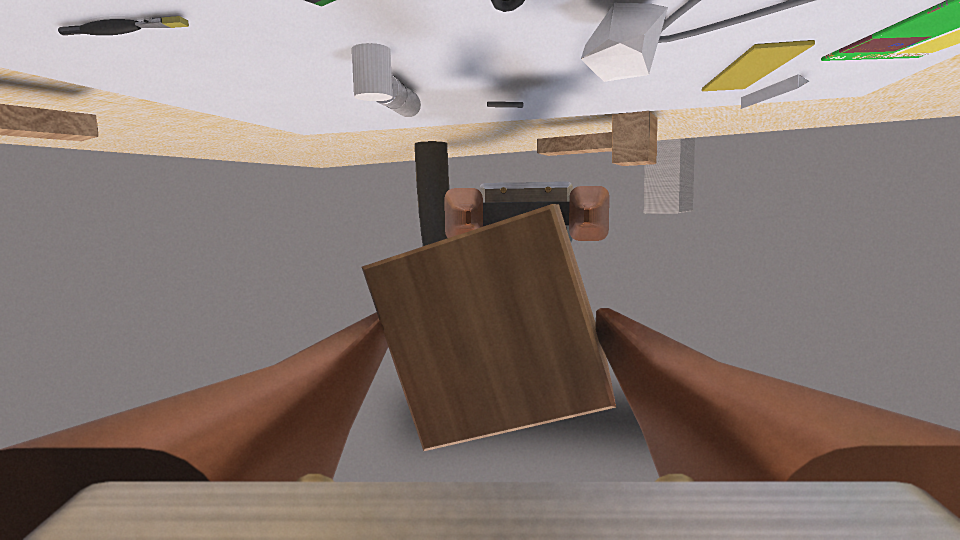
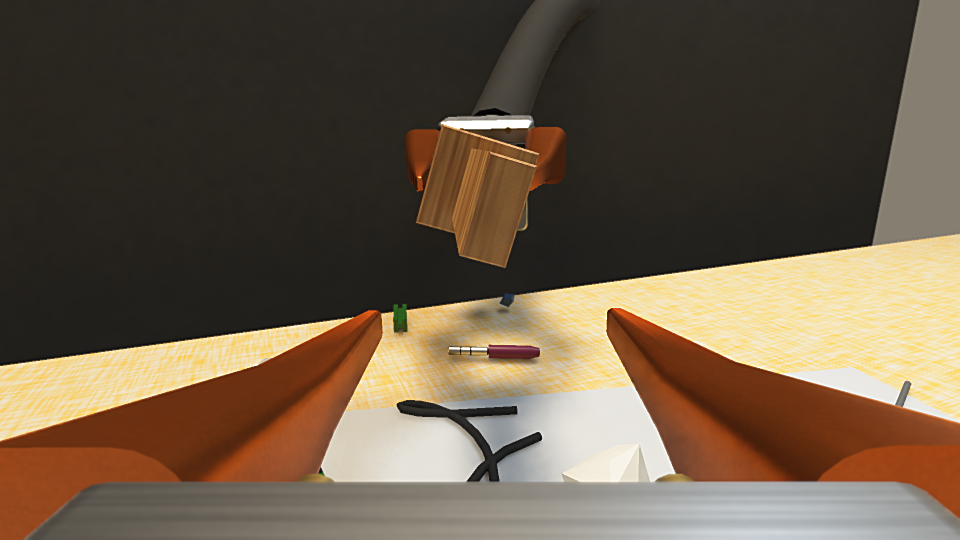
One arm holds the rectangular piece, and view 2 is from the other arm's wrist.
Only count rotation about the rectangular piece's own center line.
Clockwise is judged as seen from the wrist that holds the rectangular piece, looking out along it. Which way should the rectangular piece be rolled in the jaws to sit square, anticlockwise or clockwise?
Clockwise
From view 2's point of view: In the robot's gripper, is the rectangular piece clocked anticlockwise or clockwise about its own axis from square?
Clockwise
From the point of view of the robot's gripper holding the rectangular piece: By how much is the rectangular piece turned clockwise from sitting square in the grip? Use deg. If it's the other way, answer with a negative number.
-17
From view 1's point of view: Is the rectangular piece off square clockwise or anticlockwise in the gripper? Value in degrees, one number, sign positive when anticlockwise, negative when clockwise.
17
